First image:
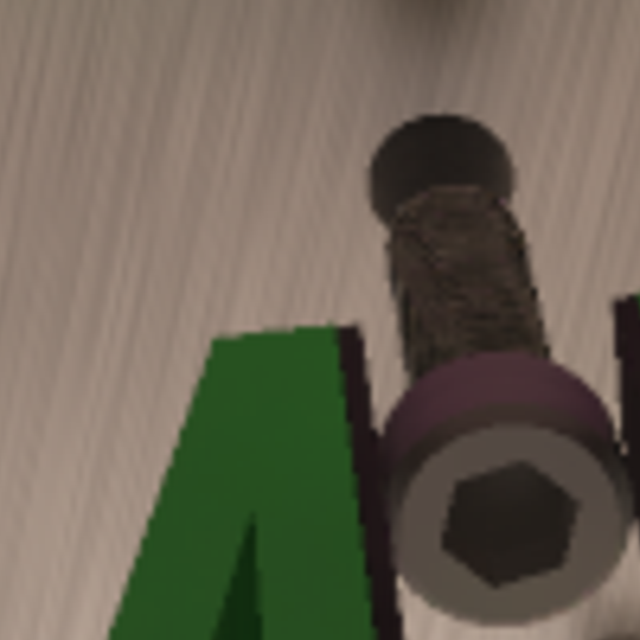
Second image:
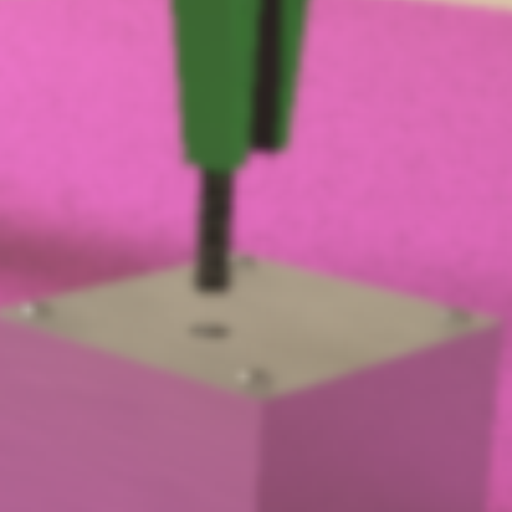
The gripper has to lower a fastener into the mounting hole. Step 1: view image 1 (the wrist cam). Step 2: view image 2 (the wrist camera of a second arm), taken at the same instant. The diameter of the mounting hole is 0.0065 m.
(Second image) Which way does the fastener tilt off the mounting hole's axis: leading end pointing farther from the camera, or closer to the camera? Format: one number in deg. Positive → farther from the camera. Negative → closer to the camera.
0
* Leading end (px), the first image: [454, 244]
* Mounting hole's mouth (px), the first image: [440, 181]
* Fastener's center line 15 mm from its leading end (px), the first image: [487, 412]
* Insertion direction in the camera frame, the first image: [-0.04, -0.29, 0.95]
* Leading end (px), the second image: [211, 289]
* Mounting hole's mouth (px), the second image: [210, 331]
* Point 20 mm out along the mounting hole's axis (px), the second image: [216, 199]
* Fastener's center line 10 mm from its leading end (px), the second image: [214, 223]
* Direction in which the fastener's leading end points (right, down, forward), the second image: [-0.02, 0.98, 0.21]
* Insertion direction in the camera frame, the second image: [-0.02, 0.98, 0.21]
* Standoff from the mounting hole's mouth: 6.3 mm
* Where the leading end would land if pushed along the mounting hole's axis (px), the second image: [210, 331]
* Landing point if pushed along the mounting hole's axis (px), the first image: [442, 182]
